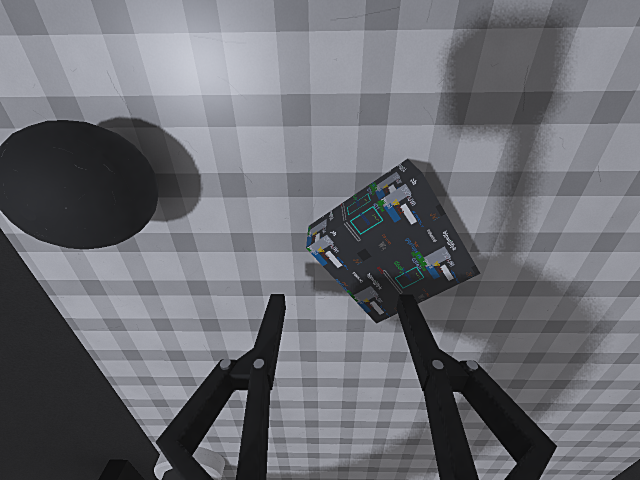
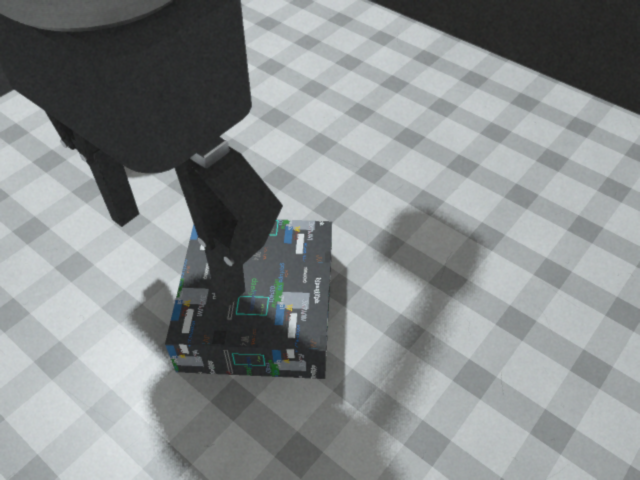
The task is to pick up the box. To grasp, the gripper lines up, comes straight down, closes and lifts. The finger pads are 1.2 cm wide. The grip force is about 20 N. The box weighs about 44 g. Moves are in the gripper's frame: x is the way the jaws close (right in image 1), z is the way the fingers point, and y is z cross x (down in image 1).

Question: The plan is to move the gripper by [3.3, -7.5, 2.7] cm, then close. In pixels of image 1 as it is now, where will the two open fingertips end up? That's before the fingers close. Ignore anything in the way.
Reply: [340, 167] and [465, 166]

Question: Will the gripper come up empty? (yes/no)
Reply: yes

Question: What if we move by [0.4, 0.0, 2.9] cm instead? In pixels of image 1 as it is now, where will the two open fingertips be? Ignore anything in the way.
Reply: [295, 272] and [393, 272]

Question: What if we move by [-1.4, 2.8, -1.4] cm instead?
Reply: [263, 349] and [373, 350]

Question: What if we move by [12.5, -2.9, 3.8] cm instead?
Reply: [473, 230] and [577, 230]

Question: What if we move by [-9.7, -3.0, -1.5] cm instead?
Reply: [91, 279] and [223, 279]

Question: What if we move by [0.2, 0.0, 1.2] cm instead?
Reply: [291, 288] and [396, 288]

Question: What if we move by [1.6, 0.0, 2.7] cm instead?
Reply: [312, 274] and [411, 274]

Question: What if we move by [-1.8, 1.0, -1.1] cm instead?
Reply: [254, 326] and [369, 327]
